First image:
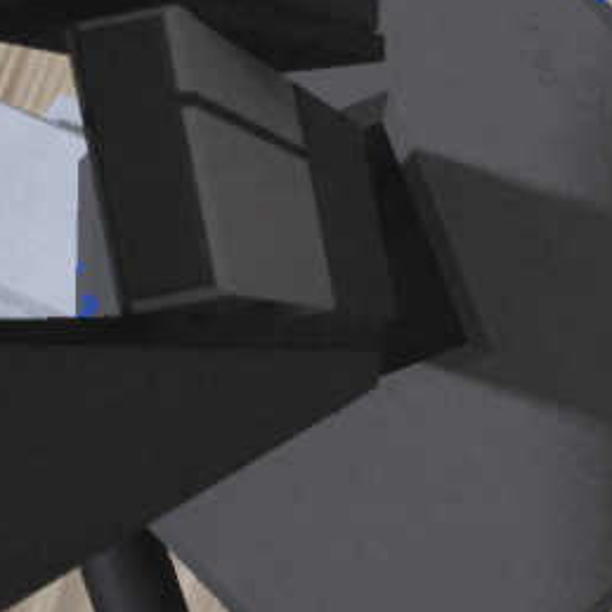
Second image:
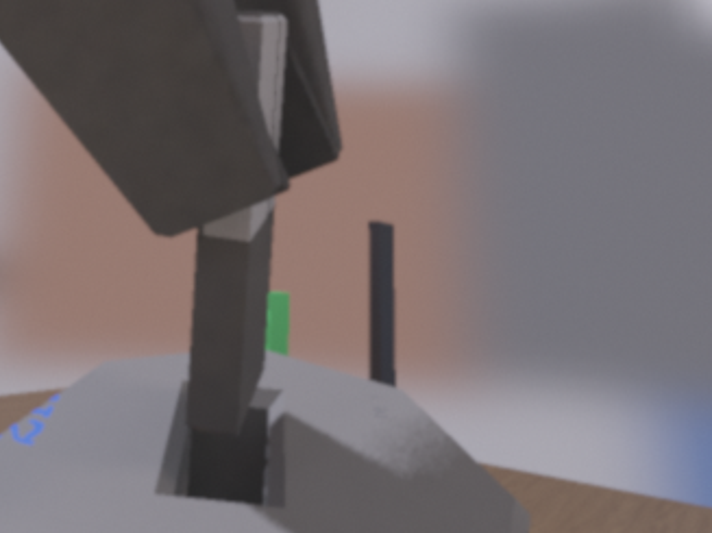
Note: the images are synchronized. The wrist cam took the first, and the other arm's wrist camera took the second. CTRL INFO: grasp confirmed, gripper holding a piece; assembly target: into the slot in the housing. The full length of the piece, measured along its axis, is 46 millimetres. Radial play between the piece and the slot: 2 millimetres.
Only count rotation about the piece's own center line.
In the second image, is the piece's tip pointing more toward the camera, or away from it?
away
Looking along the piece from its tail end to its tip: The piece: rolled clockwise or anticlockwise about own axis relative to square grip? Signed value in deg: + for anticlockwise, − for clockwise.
11
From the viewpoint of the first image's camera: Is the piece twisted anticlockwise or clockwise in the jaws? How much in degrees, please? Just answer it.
anticlockwise, 11 deg
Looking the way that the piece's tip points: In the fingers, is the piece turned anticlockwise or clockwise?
anticlockwise
